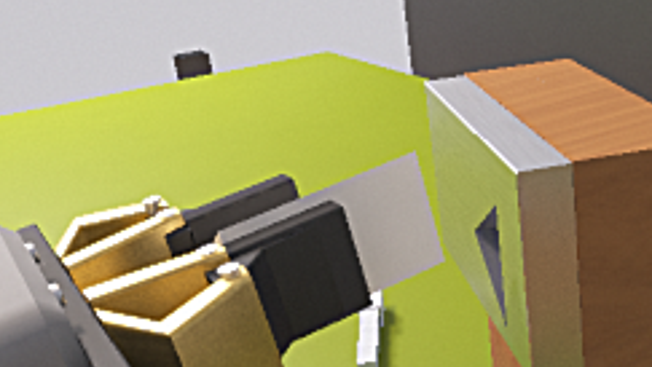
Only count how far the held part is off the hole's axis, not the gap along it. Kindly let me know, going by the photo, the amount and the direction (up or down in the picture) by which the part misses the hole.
Up, 17.2 mm
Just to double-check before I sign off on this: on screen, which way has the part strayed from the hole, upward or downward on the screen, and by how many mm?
Upward, 17.2 mm
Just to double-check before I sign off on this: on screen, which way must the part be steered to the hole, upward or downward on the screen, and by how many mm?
Downward, 17.2 mm
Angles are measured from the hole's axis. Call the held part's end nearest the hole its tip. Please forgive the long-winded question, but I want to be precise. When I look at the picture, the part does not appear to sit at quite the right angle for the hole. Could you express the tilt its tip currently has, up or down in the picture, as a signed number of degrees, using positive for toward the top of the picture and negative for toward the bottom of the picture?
+13°
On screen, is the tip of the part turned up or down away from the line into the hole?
up
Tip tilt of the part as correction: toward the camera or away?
As correction, the tip should be tilted 13° toward the camera.
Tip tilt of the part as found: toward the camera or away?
As found, the tip is tilted 13° away from the camera.
